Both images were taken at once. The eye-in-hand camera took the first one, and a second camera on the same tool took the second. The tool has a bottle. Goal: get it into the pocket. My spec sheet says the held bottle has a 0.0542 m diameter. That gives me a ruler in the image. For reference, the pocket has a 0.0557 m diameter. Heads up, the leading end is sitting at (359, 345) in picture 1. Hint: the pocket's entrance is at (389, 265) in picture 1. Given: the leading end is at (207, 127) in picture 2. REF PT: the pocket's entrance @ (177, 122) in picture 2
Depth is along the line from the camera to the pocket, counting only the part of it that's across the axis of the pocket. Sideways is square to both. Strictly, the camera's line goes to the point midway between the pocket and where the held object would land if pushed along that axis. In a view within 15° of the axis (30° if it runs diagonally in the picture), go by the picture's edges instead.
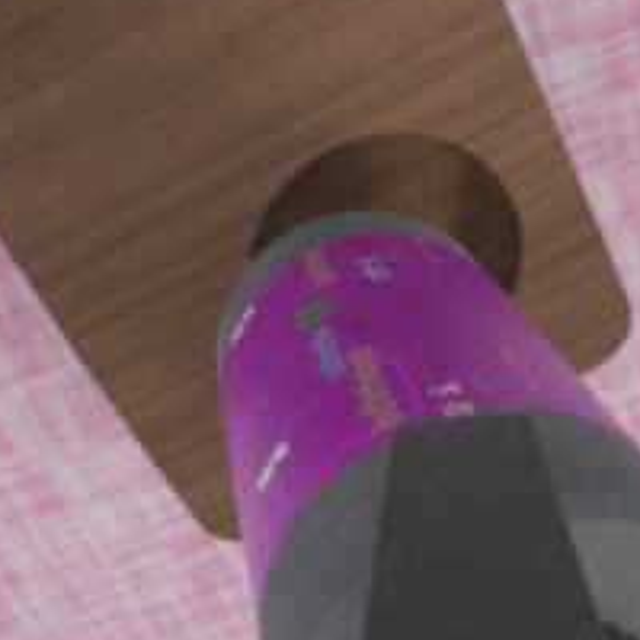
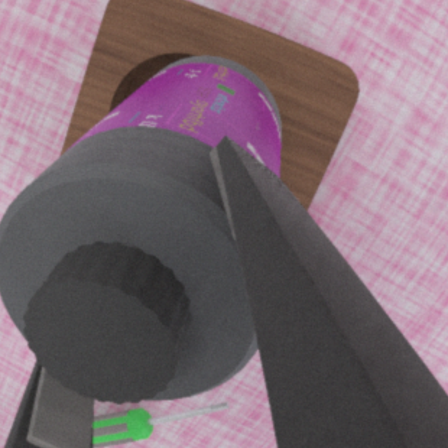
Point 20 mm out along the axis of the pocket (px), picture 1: (412, 312)
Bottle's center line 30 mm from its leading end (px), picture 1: (389, 411)
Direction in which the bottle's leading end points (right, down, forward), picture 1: [-0.22, -0.17, 0.96]
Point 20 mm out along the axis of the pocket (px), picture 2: (170, 132)
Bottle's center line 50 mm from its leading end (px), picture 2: (182, 178)
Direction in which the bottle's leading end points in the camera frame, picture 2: [0.25, -0.43, 0.87]
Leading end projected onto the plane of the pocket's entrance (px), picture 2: (210, 121)
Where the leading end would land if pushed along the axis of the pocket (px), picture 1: (346, 314)
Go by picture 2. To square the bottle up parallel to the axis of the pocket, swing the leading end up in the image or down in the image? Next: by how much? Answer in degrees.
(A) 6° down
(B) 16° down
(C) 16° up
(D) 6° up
A
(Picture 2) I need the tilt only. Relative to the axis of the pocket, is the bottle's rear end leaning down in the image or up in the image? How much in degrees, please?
Down, 6°
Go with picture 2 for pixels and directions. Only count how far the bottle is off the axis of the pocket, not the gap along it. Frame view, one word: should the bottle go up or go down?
down
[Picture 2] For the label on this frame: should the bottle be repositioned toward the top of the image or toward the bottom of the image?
Bottom
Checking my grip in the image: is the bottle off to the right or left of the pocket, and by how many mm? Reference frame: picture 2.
Right, 13.1 mm
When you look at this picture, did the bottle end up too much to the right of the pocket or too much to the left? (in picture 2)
right
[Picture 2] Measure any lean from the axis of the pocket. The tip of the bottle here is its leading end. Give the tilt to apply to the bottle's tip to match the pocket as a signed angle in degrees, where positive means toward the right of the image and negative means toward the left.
-4°
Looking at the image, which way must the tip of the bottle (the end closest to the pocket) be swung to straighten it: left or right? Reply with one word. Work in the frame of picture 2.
left
